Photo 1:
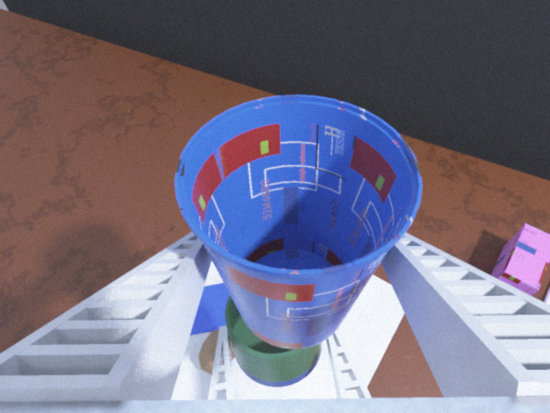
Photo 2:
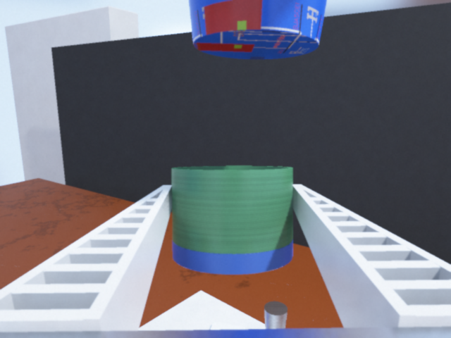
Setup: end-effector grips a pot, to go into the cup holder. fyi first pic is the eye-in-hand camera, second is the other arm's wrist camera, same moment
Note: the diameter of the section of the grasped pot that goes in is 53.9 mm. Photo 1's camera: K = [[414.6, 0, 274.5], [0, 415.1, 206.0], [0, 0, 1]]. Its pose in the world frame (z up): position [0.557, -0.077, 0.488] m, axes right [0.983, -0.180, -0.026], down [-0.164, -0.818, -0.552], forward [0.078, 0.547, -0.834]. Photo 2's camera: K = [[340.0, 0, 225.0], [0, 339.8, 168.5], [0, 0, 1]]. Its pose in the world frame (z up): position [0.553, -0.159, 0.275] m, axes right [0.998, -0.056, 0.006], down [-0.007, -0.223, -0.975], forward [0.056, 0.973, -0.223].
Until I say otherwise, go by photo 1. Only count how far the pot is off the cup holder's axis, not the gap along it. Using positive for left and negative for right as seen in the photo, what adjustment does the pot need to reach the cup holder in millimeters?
+11 mm

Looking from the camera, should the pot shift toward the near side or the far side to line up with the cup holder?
Far side

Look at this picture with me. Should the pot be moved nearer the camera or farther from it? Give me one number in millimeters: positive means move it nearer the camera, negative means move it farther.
-24 mm

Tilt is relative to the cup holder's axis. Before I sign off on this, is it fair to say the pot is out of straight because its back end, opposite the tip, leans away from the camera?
No

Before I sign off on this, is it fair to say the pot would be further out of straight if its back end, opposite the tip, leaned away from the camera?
No

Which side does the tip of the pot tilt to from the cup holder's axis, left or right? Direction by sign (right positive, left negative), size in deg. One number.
-2

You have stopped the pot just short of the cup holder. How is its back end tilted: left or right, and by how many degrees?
Right, 2°
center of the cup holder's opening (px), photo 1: (273, 309)
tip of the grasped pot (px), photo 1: (292, 294)
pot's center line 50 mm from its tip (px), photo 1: (294, 235)
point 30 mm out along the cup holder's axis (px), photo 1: (270, 282)
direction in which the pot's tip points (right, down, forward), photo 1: [0.02, 0.64, 0.77]
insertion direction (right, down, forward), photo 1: [0.06, 0.69, 0.72]
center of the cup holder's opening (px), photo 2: (232, 167)
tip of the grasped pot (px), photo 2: (254, 47)
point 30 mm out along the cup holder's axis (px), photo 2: (231, 109)
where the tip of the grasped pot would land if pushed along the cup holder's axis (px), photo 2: (255, 169)
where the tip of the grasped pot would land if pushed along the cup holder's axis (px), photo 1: (295, 344)

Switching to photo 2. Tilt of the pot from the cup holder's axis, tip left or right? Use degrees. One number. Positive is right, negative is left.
-2

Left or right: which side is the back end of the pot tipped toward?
Right
